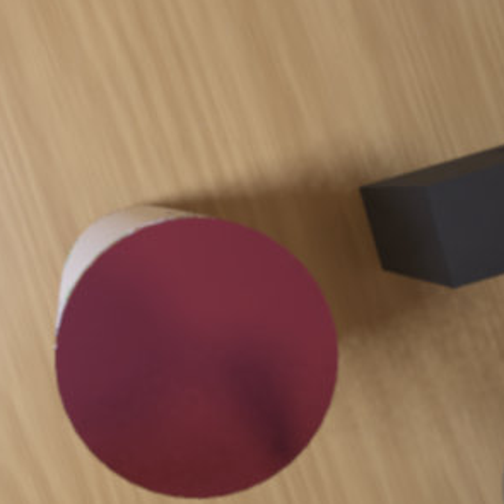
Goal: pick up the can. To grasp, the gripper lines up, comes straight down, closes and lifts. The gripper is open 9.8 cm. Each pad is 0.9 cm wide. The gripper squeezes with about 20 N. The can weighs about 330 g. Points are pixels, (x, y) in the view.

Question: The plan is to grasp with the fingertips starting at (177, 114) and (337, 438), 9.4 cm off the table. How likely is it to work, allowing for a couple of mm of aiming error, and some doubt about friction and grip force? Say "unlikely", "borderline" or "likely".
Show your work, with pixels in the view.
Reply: Way in: clear.
The fingers overlap it by 2.8 cm from their tips.
They meet a corner or a slope.
That's too steep for friction to hold.
Answer: unlikely
